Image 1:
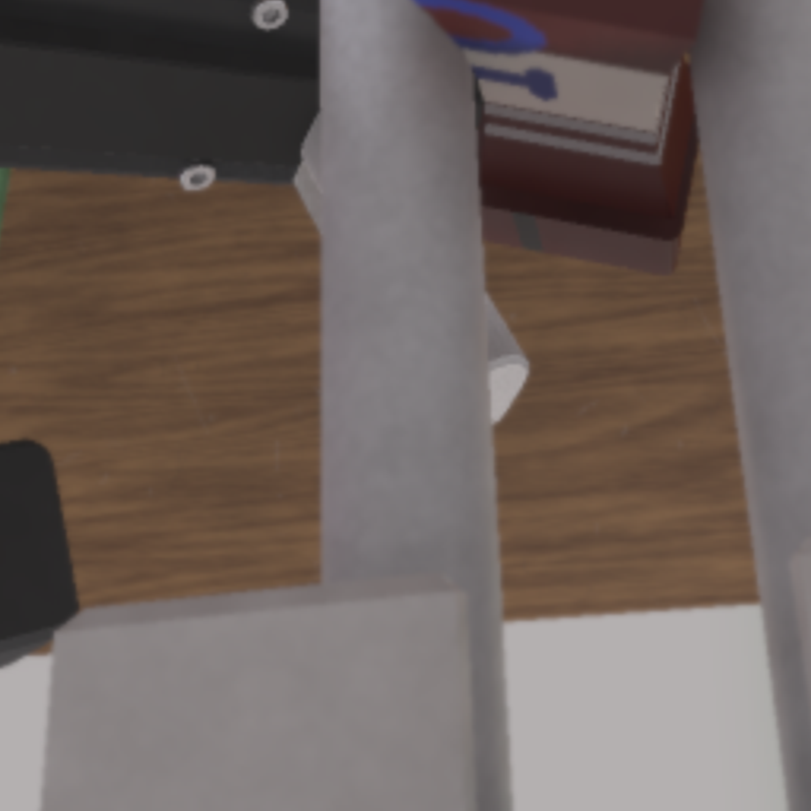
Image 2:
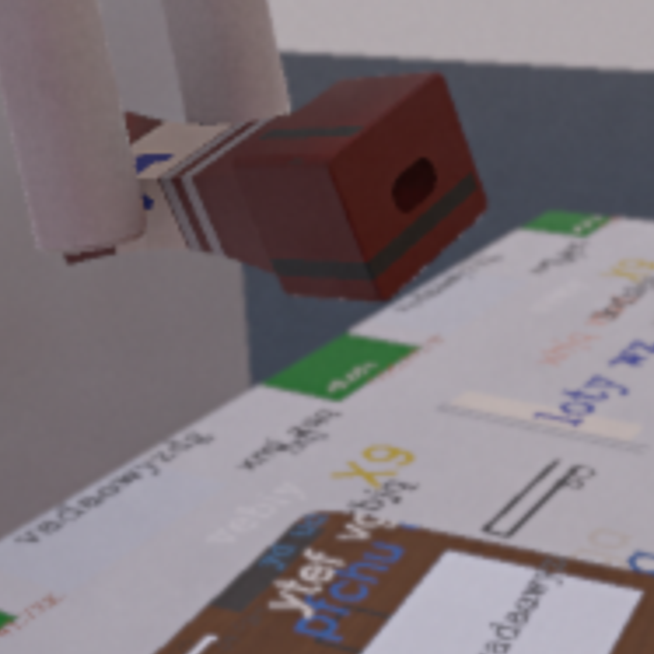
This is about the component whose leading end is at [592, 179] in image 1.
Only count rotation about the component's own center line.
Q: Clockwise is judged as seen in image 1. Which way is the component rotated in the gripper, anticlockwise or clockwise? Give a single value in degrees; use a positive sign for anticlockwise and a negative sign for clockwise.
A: -17
